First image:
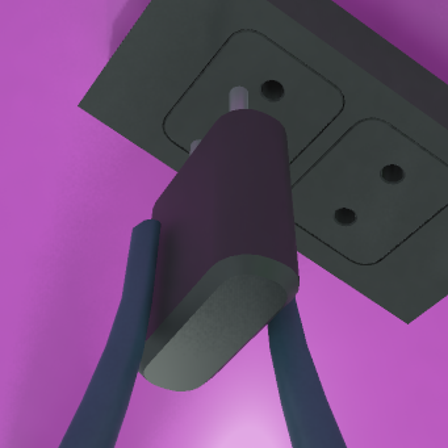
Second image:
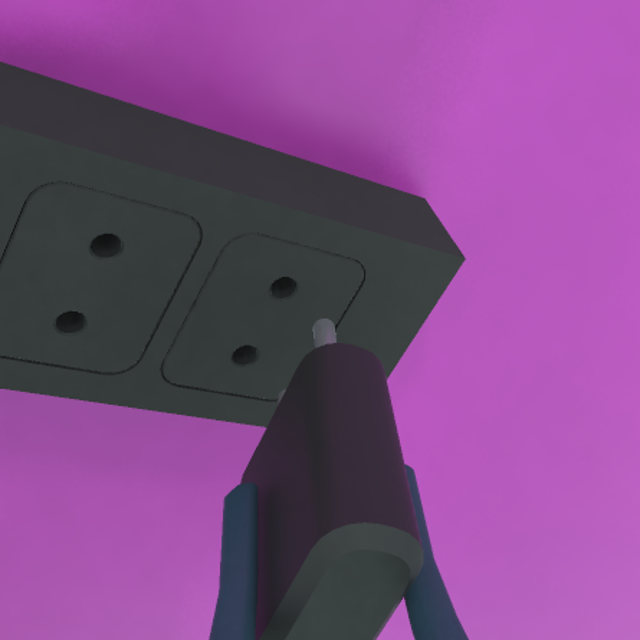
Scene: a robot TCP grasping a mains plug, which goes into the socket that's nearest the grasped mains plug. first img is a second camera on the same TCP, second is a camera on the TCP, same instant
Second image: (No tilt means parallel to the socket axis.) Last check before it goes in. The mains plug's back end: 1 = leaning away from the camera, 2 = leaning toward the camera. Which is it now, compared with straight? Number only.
2

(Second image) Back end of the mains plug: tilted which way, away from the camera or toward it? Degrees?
Toward the camera, 8°

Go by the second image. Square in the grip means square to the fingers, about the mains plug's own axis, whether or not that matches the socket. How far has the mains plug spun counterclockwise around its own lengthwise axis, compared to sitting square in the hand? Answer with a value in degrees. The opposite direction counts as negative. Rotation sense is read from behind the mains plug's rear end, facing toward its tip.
-30

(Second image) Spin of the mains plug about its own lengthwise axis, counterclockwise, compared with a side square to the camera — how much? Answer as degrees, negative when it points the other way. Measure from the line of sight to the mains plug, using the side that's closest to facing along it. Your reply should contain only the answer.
-26

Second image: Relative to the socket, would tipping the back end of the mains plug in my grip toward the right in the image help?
Yes

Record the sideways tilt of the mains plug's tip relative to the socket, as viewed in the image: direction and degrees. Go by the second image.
Right, 9°

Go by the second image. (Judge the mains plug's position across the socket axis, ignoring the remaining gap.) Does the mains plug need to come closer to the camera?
Yes.

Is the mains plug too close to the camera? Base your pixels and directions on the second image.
No.

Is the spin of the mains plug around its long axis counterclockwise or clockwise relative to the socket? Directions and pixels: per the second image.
counterclockwise

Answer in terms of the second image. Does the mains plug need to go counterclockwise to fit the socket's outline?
No

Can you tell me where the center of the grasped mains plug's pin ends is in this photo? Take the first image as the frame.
(218, 119)

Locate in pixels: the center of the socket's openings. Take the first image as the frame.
(250, 115)

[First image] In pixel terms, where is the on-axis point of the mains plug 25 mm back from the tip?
(216, 197)

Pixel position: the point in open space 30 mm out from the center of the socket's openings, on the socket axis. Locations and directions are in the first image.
(228, 191)

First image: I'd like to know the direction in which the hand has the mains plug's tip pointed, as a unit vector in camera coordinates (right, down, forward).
[0.00, -0.56, 0.83]

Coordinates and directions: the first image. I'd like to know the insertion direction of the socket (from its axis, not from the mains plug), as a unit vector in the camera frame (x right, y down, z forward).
[0.17, -0.46, 0.87]

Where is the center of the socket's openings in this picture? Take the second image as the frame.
(264, 323)

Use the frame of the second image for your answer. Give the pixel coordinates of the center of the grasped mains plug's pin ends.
(305, 361)

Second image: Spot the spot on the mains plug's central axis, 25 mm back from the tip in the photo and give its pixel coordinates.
(312, 457)

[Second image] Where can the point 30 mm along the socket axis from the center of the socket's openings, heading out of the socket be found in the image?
(296, 438)

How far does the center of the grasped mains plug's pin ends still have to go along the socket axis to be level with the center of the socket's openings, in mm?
9 mm

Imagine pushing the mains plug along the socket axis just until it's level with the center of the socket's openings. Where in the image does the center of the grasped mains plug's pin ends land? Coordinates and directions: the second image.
(294, 330)

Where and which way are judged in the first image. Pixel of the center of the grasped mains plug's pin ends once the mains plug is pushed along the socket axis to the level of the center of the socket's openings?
(226, 98)

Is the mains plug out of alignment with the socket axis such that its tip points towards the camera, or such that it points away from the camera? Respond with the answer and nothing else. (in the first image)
towards
